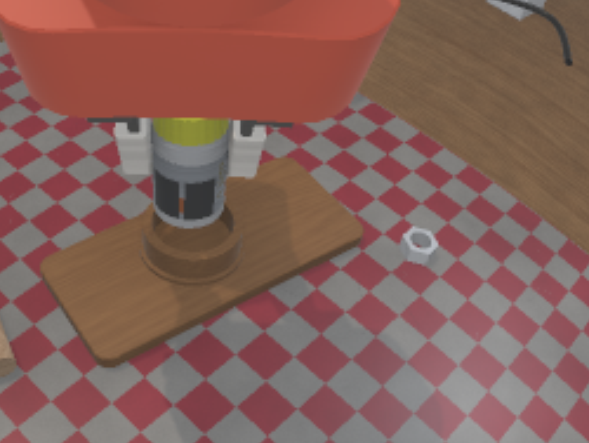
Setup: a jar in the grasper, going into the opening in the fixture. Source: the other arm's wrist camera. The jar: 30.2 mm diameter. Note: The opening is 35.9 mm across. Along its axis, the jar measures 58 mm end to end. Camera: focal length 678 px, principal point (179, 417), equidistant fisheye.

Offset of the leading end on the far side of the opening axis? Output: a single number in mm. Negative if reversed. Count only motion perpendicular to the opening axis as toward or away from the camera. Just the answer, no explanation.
2.0
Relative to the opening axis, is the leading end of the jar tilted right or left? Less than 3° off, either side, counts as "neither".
neither
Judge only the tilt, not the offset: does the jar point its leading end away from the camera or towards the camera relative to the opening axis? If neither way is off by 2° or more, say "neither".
neither
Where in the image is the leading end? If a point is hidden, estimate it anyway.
(188, 206)
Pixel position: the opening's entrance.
(192, 221)
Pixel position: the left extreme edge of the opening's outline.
(151, 220)
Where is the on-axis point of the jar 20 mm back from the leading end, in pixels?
(189, 172)
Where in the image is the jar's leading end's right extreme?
(219, 207)
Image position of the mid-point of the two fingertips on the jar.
(189, 153)
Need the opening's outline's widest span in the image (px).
82
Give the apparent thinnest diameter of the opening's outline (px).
59
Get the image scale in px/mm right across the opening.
2.3
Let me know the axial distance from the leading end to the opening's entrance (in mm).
7.4
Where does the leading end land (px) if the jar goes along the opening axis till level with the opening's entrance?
(188, 217)
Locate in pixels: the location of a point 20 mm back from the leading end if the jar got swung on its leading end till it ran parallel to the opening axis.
(189, 171)
